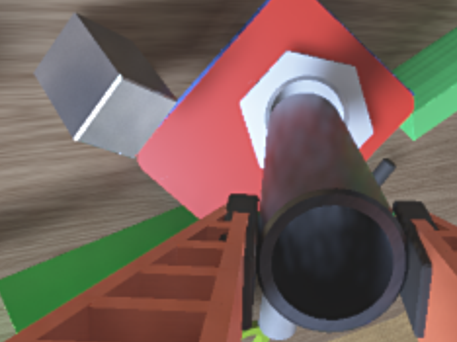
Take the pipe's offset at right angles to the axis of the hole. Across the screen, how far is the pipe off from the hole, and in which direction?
1.6 mm to the left
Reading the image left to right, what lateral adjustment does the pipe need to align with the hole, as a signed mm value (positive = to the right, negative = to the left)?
+1.6 mm
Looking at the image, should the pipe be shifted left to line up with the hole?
No
